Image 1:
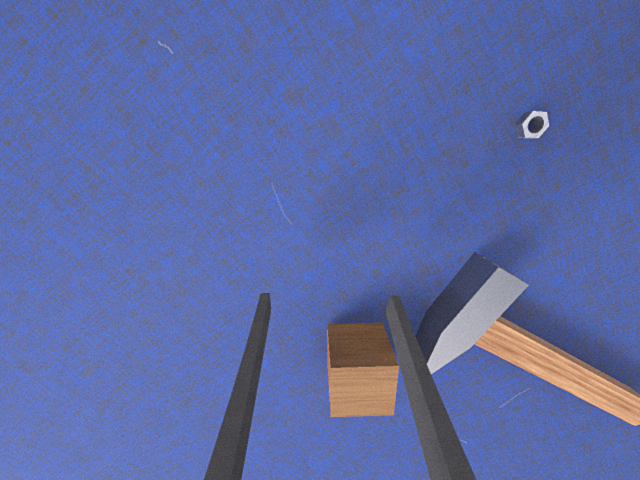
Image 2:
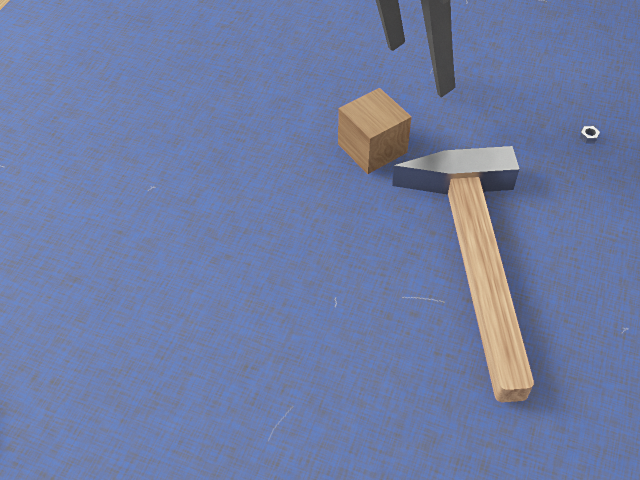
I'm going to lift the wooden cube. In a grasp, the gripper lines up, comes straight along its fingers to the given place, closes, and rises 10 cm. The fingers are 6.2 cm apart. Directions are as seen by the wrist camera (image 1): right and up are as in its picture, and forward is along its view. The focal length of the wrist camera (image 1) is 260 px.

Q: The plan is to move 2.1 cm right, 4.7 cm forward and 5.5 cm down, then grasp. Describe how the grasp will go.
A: It's held firmly, and lifts cleanly.
